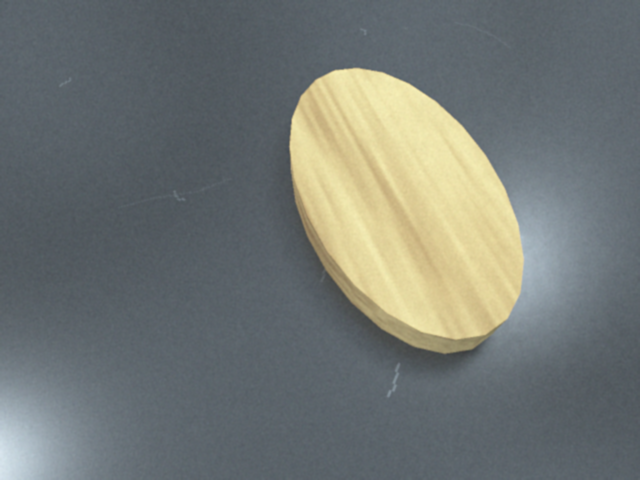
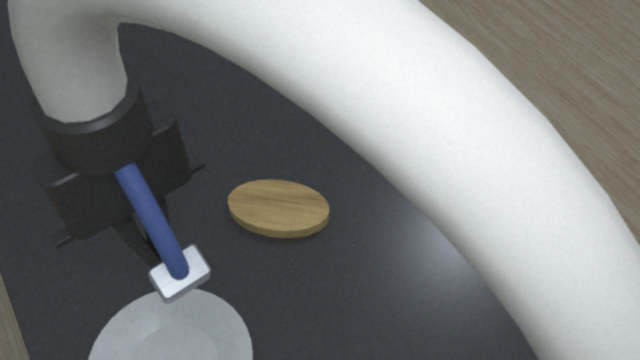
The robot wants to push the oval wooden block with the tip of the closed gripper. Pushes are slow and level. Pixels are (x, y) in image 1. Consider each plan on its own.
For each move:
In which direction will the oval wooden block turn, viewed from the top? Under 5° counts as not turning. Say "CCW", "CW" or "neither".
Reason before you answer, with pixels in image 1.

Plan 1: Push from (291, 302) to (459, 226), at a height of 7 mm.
Center of mass: (396, 195)
Looking along the push, its line passes 20 mm right of the center of mass.
Pushing on the right turns it counterclockwise.
Answer: CCW

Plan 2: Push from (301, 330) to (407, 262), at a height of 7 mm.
Center of mass: (396, 195)
Looking along the push, its line passes 22 mm right of the center of mass.
Pushing on the right turns it counterclockwise.
Answer: CCW
